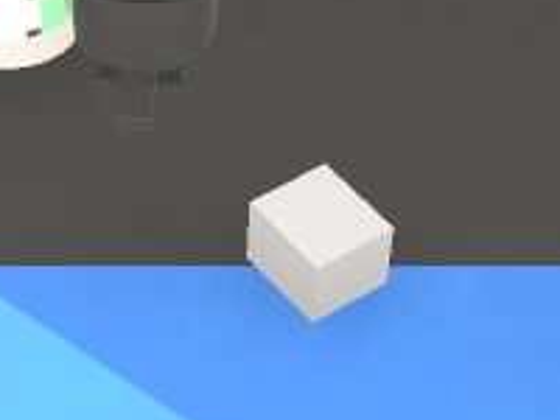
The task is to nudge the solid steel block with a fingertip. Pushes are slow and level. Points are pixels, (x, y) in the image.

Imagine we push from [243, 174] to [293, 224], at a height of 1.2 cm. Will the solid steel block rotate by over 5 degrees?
No.
